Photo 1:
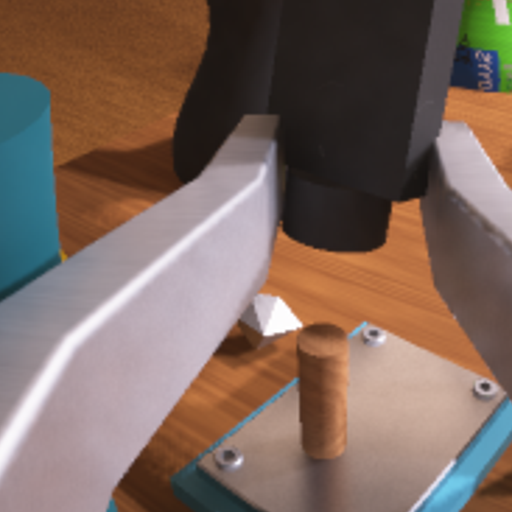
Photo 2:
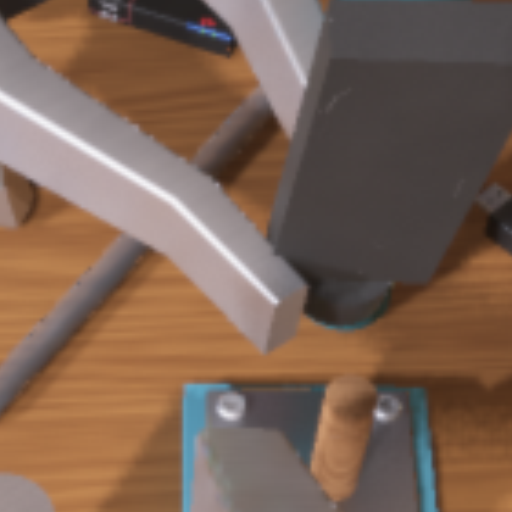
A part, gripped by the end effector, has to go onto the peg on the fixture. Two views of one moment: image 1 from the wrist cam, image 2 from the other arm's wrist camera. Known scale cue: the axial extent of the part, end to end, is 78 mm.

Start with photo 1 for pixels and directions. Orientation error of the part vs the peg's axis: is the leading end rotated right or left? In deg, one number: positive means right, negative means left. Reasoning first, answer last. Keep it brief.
Leading end at [333, 233]
30 mm back along its center line: [361, 54]
If it were straight, that would be at [336, 60]
The difference has a component of 25.4 px right
At about 6.56 px/mm, that's 25.4 / 6.56 = 3.9 mm
Its top leans asin(3.9 / 30) = 7° that way, so its leading end points left
=> -7
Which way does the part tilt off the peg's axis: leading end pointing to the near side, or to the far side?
Near side
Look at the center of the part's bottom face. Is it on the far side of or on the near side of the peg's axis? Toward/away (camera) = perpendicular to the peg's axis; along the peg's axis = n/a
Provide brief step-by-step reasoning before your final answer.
Photo 1: leading end at [333, 233], peg at [322, 339]
Photo 2: leading end at [336, 281], peg at [351, 397]
Let g be the gap along the axis, d the offset away from photo 1's camera, and s the offset to the right in photo 1
s ≈ 1.9 mm
In photo 1 it looks 17.5 mm out along the axis: 0.75 g + 0.66 d - 0.01 s = 17.5
In photo 2 it looks 19.7 mm out along the axis: 0.57 g - 0.5 d - 0.65 s = 19.7
Solving: g = 30.1 mm, d = -7.6 mm
=> Near side
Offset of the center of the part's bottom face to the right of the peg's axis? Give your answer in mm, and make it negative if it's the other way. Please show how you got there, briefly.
Leading end at [333, 233], peg at [322, 339]
Gap along the axis ≈ 29.9 mm
Pushed straight on, it lands at [332, 365]
Its miss has a component of 9.5 px right
Scale that way ≈ 5.11 px/mm
Offset = 9.5 / 5.11 = 1.9 mm
=> 1.9
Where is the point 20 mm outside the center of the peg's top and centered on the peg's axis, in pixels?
[322, 256]
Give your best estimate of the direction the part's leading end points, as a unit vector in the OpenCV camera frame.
[-0.16, 0.96, 0.23]
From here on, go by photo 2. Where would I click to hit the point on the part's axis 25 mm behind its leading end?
[362, 218]
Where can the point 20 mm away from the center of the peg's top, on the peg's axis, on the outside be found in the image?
[366, 336]
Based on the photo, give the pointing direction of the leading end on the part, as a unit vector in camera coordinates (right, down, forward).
[0.00, 0.24, 0.97]
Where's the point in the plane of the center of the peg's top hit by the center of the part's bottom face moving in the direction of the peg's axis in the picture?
[318, 376]
